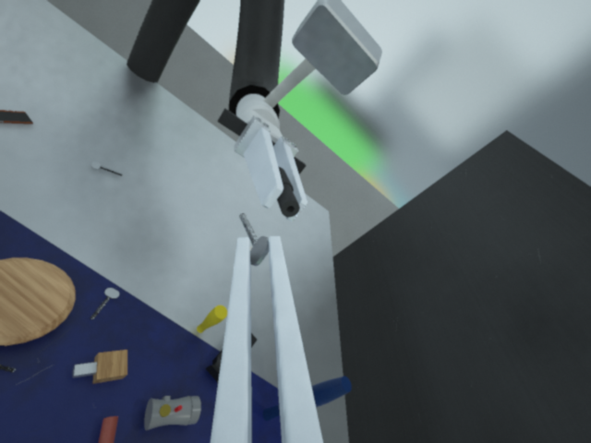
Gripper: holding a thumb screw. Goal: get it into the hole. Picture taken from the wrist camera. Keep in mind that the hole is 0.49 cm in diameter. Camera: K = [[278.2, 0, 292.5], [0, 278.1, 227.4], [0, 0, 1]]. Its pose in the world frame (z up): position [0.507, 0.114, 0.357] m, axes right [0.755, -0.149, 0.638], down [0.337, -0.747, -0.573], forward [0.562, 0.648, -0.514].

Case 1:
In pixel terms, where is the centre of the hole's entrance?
x=290, y=209
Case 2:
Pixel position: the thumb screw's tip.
x=242, y=215
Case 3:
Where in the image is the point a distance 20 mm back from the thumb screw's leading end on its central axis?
x=251, y=233
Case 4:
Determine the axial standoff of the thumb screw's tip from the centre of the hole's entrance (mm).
1.2
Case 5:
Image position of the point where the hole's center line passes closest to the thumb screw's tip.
x=290, y=210
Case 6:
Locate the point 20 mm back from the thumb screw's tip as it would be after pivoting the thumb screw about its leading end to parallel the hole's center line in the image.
x=245, y=235
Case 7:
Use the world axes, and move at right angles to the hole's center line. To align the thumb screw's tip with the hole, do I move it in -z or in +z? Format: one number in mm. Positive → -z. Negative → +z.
-17.3
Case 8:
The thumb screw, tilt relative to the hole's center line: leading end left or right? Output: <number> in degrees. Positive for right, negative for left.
-8.8
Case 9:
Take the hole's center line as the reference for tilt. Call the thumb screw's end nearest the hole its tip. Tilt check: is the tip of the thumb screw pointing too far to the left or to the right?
left
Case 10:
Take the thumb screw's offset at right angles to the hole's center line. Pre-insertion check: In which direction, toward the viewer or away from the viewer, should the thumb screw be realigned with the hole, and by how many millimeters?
Away from the viewer, 6.2 mm
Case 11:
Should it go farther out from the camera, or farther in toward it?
Farther out from the camera, 6.2 mm.
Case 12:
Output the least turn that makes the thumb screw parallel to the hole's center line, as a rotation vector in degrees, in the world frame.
[7, -2, -5]
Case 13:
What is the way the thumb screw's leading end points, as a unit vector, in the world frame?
[-0.02, 0.94, -0.34]
